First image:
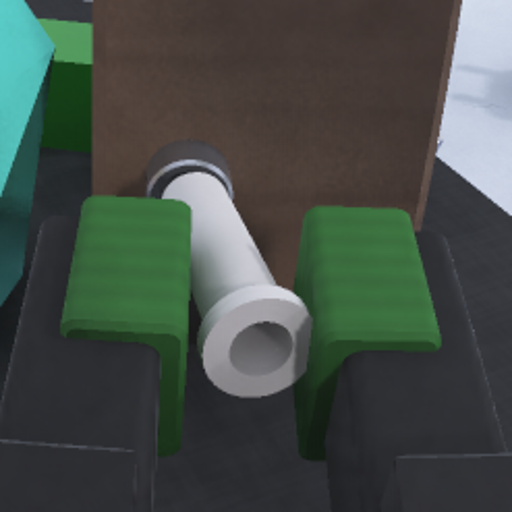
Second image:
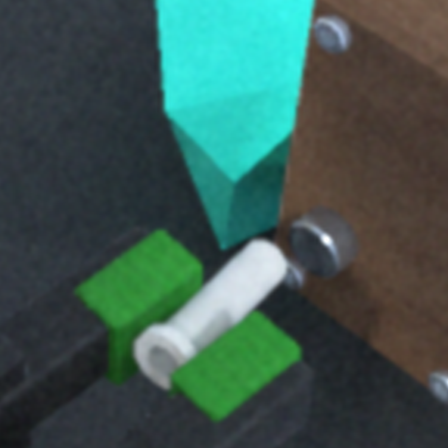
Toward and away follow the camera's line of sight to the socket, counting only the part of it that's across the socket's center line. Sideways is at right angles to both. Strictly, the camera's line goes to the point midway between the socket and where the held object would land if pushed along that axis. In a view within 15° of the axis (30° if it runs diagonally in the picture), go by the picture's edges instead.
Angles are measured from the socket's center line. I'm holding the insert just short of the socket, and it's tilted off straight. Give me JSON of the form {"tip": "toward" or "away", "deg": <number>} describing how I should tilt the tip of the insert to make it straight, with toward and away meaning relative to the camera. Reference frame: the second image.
{"tip": "toward", "deg": 11}
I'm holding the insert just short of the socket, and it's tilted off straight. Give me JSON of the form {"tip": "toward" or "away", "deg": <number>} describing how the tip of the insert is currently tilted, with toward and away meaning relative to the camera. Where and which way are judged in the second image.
{"tip": "away", "deg": 11}
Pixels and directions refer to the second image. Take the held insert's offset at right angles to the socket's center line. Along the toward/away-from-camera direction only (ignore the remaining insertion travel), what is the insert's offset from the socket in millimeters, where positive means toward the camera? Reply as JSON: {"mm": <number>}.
{"mm": 5.7}
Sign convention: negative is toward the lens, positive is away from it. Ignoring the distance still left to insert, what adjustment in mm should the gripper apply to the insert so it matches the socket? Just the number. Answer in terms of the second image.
5.7
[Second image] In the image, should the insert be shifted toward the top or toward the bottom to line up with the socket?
Toward the bottom
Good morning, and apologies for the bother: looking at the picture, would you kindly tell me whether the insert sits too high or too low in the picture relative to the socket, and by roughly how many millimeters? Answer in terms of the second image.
Too high, by 3.1 mm
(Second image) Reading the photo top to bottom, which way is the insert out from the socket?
Toward the top
